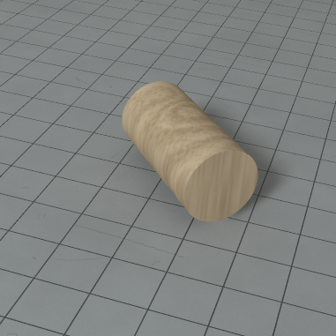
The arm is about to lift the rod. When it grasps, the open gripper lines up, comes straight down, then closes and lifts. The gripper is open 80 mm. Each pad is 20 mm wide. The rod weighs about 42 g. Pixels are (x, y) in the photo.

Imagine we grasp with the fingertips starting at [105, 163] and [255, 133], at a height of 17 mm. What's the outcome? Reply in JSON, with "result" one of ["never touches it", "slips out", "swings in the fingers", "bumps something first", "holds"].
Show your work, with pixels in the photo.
Way in: clear.
The fingers overlap it by 19 mm from their tips.
Width at the pads: 36 mm
Once gripped, the pads press on it head-on.
Weight: about 42 g
Center of mass: [185, 147], 2 mm horizontally from the middle of where it's gripped
The pads can hold that.
Answer: {"result": "holds"}
